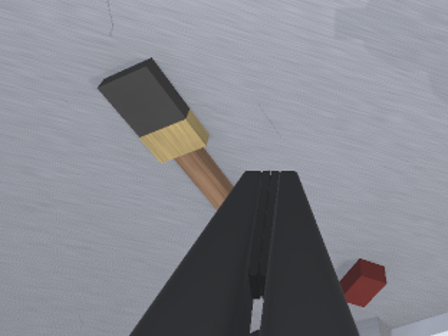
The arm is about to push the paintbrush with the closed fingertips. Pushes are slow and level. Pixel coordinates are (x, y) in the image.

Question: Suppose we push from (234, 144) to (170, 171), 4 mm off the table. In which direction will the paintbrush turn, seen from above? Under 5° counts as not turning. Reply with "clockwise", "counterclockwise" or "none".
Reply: clockwise
